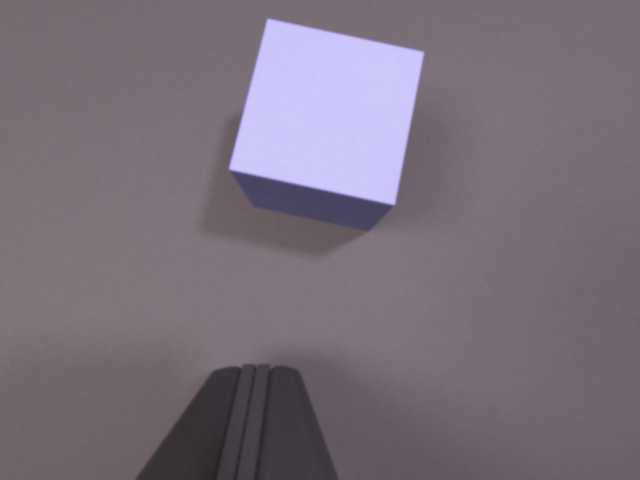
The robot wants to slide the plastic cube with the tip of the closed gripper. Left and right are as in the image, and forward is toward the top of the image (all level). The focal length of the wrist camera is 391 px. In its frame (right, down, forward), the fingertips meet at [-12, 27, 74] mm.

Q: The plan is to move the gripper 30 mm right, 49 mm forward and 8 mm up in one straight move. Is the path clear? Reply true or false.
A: false
